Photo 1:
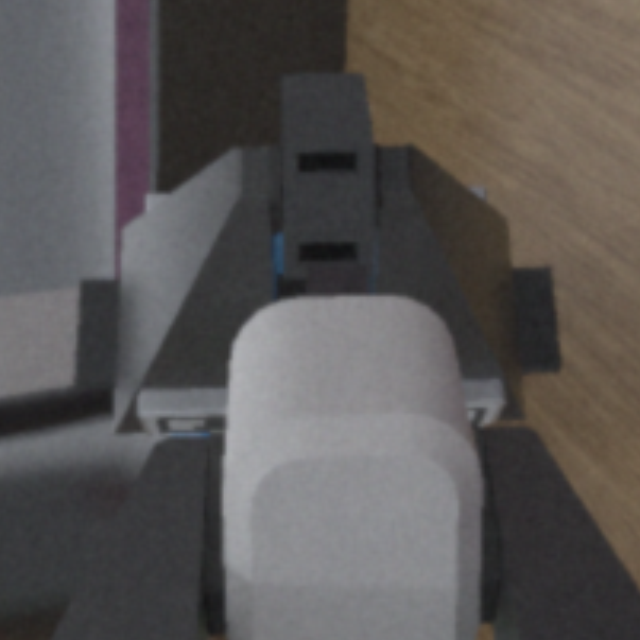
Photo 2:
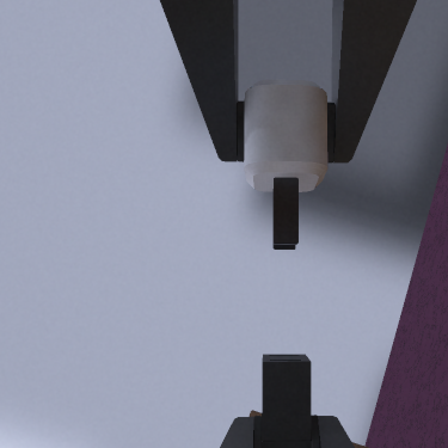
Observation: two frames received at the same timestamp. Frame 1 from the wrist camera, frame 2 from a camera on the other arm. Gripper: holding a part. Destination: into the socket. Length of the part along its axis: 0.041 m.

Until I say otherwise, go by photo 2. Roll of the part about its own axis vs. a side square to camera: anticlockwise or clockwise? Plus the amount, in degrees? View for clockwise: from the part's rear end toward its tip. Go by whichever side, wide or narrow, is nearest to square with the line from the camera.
anticlockwise, 2 degrees

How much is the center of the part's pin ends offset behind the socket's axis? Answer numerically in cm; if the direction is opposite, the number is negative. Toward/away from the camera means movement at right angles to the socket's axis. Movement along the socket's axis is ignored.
0.00

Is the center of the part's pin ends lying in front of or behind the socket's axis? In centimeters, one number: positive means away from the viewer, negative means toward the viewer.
0.00

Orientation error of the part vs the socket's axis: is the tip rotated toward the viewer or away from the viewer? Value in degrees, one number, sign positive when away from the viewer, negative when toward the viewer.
0

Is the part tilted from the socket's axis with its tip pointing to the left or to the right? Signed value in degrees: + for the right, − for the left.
0
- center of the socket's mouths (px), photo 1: (328, 208)
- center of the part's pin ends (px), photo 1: (336, 322)
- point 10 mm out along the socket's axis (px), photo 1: (331, 244)
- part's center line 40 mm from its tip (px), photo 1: (354, 568)
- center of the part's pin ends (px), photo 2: (285, 247)
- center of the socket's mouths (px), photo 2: (285, 357)
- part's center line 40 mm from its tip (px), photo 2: (285, 101)
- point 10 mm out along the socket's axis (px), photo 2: (285, 318)
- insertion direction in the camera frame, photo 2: [0.00, 0.99, -0.11]
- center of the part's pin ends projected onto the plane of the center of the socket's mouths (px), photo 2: (285, 357)
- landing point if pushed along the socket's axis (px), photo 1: (328, 208)
